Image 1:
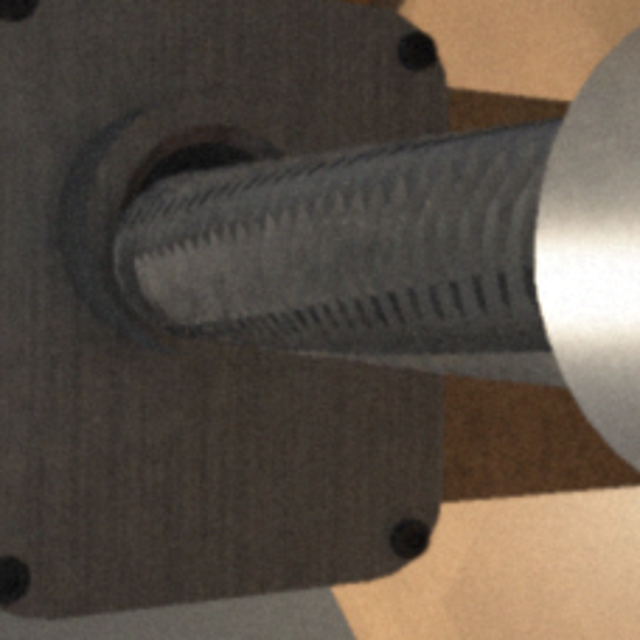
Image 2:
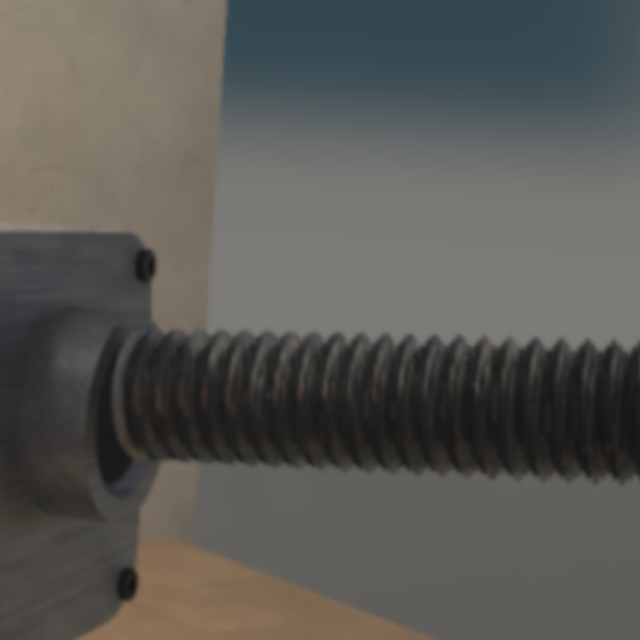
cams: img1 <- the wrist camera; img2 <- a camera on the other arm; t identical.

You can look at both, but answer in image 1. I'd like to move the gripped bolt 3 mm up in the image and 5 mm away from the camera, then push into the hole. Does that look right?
No. Tilt the gripped bolt's back end 3.7° away from the camera, pivoting on its tip. Then make that move, and push it straight in.
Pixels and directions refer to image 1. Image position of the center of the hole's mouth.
[221, 226]
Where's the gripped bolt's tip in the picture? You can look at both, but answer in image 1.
[195, 256]
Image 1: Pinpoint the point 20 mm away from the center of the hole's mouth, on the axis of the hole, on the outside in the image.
[294, 221]
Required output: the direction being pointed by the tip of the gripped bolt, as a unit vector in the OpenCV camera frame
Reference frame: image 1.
[-0.58, -0.02, 0.81]
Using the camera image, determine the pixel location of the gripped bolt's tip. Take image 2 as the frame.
[136, 393]
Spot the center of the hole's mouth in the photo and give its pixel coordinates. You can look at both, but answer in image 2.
[129, 417]
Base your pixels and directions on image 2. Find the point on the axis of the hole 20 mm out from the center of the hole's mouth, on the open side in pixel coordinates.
[255, 431]
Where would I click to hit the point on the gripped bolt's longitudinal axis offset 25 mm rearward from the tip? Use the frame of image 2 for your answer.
[297, 400]
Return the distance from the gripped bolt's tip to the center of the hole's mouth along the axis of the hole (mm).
3
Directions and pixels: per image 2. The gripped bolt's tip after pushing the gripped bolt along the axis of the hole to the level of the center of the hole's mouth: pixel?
[121, 392]
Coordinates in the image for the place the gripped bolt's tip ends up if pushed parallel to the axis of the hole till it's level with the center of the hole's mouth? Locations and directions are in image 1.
[187, 256]
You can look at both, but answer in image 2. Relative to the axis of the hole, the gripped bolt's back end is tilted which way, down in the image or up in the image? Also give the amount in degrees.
3.5° up
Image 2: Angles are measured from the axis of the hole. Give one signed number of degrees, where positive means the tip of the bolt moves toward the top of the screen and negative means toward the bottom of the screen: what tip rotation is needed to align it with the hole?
3.5
